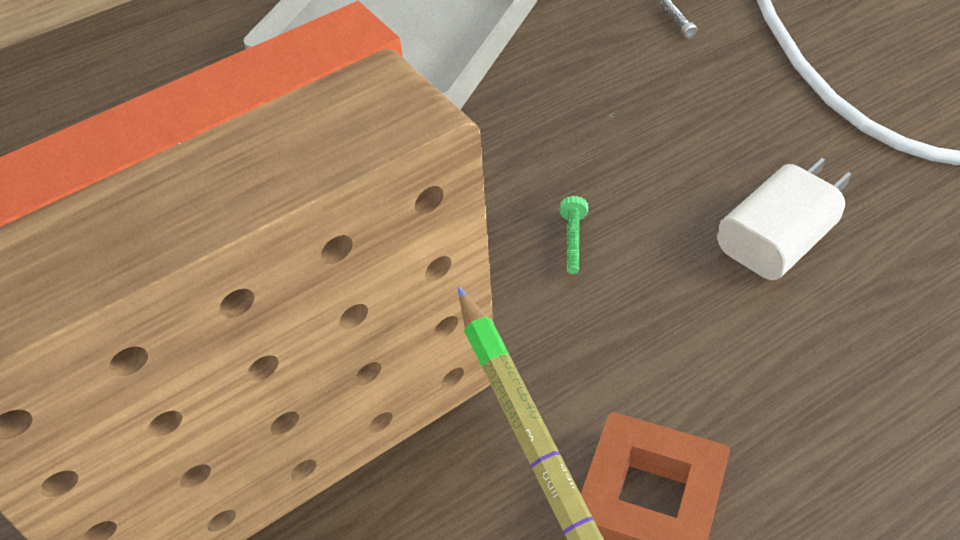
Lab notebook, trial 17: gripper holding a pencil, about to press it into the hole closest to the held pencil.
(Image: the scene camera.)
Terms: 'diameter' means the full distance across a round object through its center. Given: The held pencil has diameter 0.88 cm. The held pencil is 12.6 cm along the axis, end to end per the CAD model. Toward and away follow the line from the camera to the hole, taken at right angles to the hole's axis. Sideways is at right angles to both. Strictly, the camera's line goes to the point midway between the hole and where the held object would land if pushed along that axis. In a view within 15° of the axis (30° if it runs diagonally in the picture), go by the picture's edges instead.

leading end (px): [458, 287]

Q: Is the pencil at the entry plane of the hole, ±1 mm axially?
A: no
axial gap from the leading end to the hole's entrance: 8.9 mm
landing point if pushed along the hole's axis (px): [441, 269]

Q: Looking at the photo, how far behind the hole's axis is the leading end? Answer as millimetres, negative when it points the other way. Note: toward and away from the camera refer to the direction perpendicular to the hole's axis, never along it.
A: 1.3

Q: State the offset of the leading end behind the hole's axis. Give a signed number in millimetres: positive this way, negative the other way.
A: 1.3

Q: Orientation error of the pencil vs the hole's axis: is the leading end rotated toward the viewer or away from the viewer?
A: toward
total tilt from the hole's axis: 19°
